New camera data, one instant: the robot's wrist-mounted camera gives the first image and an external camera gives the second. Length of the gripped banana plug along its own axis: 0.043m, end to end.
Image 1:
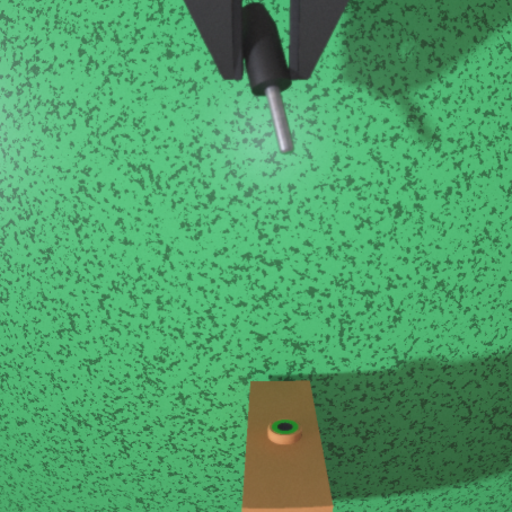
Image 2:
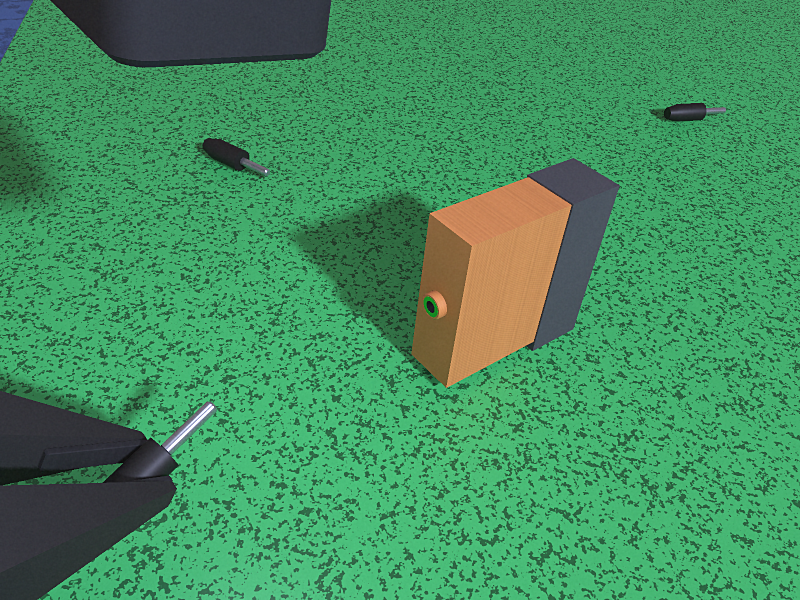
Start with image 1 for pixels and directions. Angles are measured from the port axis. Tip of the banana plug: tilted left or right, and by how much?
Right by 13°

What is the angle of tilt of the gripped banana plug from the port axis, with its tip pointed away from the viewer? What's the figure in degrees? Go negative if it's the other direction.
-16

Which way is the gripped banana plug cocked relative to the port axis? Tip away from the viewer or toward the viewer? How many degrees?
16 degrees toward
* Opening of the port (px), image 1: (285, 426)
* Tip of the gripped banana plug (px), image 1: (287, 152)
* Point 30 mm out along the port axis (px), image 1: (286, 339)
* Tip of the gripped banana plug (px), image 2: (213, 404)
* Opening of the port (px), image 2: (430, 306)
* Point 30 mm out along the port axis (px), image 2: (358, 339)
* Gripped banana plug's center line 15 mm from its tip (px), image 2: (173, 443)
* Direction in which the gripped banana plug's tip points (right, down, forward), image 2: [0.64, -0.65, 0.41]
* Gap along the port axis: 80.1 mm
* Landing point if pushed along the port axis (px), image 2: (430, 306)
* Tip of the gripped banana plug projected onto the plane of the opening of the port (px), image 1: (285, 426)

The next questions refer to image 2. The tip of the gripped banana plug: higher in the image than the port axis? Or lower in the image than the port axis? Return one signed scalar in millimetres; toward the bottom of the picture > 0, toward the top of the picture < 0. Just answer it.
0.0
